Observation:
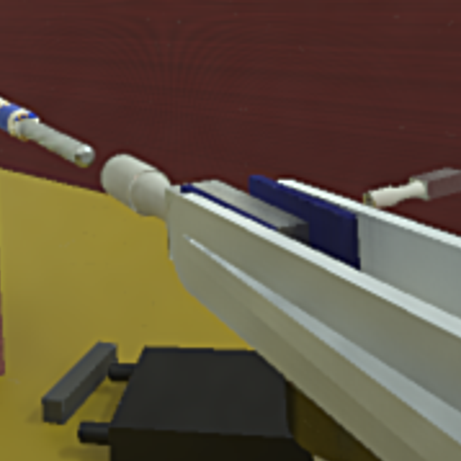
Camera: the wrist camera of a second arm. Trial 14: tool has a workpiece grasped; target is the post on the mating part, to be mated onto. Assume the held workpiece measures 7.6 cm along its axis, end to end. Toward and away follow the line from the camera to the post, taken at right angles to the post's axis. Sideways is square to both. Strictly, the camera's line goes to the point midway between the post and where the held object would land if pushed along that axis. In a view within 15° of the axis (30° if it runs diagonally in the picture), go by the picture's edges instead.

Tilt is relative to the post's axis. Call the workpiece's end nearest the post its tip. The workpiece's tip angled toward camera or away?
away

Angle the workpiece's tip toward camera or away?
toward

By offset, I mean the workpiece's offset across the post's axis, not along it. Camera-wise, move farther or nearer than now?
Nearer
